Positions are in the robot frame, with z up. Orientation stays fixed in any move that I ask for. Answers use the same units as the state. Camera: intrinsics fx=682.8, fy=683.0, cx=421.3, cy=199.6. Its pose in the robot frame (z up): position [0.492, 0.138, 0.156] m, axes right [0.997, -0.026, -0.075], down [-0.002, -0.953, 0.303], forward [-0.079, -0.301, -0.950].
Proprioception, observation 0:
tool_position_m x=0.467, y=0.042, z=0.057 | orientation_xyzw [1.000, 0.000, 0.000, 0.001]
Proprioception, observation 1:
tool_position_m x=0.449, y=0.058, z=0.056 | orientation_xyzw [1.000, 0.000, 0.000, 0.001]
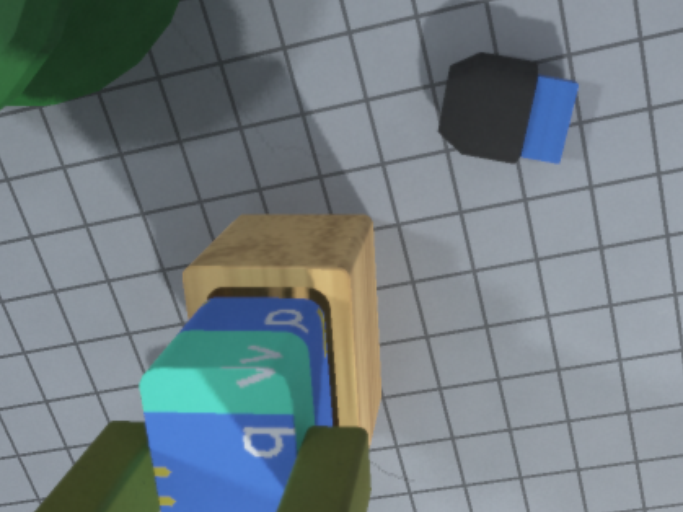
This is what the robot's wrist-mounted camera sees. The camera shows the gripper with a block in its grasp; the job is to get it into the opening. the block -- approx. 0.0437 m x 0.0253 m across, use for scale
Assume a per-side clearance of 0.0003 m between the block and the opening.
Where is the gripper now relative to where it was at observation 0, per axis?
x=-0.018, y=0.016, z=-0.001
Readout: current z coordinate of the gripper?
0.056
